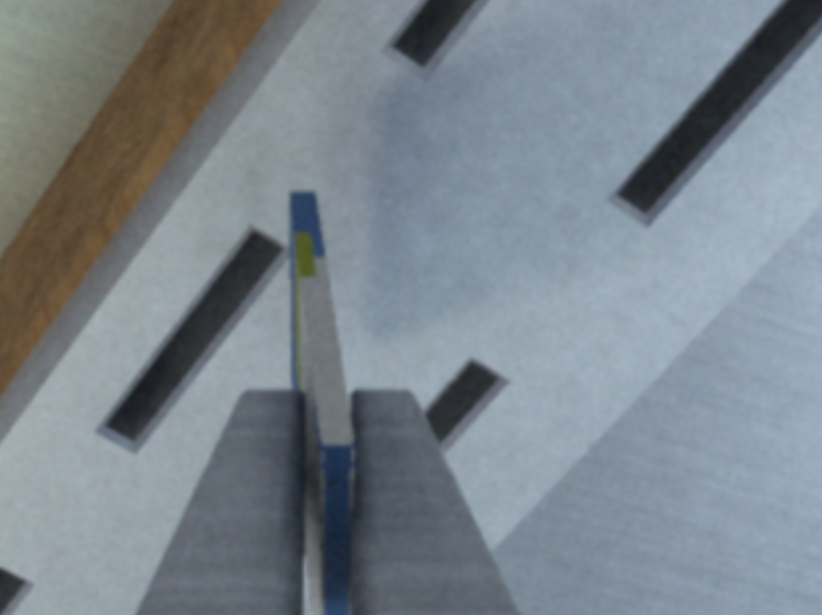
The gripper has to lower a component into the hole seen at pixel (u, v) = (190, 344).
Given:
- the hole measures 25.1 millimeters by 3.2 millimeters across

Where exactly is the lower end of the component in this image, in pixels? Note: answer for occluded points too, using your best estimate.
(303, 316)
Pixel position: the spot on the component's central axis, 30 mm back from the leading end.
(334, 562)
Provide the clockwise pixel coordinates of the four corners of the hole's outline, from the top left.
(252, 233), (283, 252), (133, 446), (103, 430)
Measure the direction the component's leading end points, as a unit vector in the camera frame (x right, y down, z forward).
[-0.08, -0.58, 0.81]
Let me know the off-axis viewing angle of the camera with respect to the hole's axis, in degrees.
32°
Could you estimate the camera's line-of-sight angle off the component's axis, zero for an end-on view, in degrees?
34°
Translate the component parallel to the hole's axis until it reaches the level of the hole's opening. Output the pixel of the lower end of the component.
(304, 262)
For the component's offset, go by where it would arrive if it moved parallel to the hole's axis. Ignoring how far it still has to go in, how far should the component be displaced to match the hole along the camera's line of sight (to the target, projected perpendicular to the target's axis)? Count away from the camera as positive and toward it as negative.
+9.3 mm
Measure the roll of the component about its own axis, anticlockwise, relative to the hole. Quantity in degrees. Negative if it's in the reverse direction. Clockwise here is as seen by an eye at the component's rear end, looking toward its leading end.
35
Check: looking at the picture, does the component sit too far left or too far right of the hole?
Too far right
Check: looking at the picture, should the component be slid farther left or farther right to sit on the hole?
Farther left
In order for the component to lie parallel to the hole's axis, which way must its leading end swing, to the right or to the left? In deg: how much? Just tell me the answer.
Right, 5°
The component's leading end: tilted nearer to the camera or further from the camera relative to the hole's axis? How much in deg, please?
Nearer, 3°
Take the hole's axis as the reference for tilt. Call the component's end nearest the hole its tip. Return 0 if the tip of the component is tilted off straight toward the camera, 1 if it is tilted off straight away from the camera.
0
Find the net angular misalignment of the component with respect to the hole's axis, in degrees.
6°
